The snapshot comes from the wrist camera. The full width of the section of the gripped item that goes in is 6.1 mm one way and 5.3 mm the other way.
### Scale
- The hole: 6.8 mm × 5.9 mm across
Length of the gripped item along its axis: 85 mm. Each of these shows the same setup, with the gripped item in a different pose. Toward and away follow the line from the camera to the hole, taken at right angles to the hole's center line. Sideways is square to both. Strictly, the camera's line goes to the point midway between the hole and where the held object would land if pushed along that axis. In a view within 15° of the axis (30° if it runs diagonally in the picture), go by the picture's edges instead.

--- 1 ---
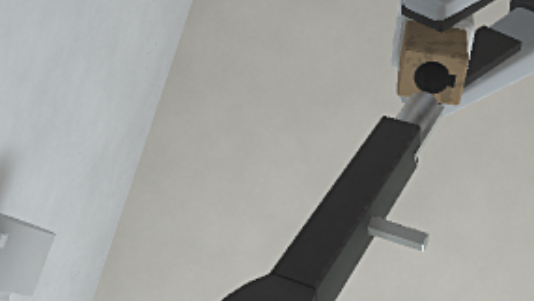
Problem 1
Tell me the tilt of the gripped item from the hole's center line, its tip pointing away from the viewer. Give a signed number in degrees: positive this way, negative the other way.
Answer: -4
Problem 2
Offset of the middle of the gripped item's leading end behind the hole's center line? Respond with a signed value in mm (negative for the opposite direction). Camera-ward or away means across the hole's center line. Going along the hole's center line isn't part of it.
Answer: -0.8

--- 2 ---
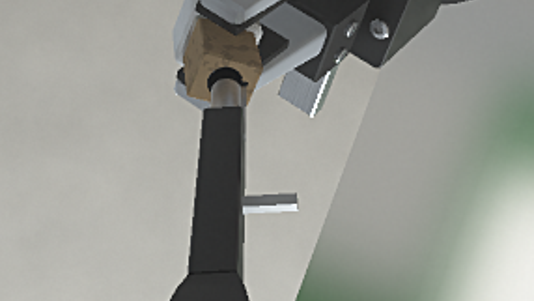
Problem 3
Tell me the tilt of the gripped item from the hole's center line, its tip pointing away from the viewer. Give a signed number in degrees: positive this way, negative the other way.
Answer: 3
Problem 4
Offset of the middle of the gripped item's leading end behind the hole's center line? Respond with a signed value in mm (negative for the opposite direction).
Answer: -0.1

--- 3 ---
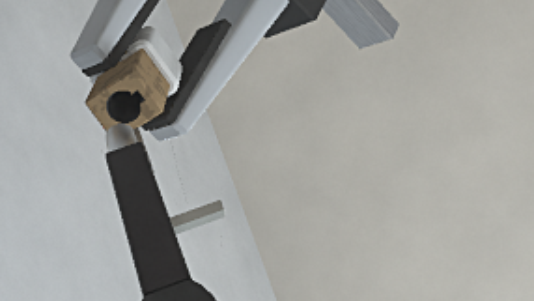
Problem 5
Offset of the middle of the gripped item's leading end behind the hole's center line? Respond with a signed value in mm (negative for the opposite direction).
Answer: 2.1

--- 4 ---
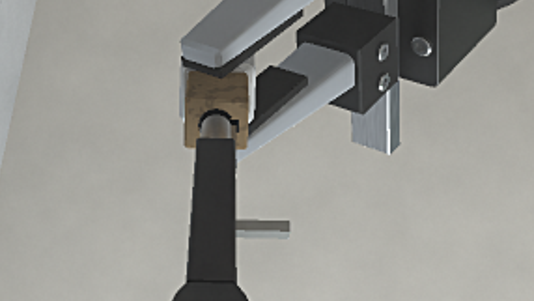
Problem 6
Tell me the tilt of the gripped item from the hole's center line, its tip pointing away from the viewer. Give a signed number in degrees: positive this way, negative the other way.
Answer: 0
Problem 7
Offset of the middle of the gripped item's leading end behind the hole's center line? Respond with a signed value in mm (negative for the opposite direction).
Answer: 0.0

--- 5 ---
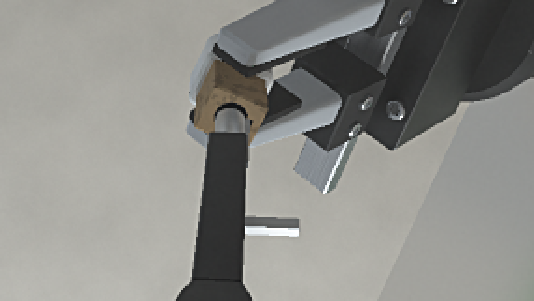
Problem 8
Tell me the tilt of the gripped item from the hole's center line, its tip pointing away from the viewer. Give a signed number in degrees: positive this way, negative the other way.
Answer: -1
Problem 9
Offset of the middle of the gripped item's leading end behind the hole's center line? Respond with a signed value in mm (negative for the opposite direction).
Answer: -3.7

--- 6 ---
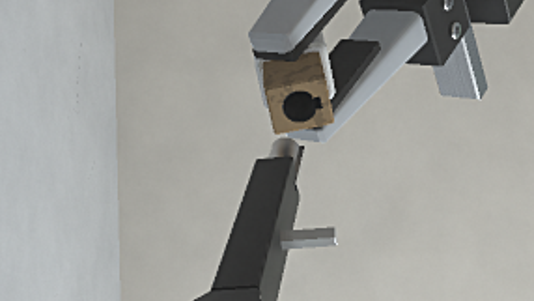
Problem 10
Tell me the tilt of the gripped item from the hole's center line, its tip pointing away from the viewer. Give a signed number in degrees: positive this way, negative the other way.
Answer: 5
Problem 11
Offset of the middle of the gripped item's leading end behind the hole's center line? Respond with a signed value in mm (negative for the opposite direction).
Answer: 4.3

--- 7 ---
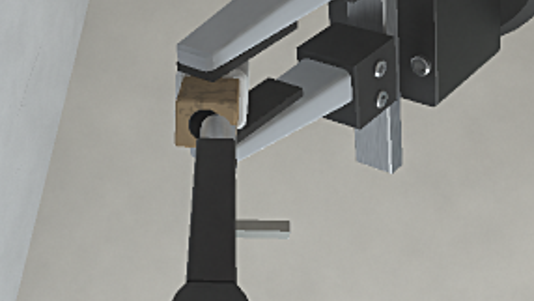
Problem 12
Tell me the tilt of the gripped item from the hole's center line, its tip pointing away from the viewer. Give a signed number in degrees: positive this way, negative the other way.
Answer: -3
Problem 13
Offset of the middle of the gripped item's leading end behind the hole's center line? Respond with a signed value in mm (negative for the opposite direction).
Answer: -3.6
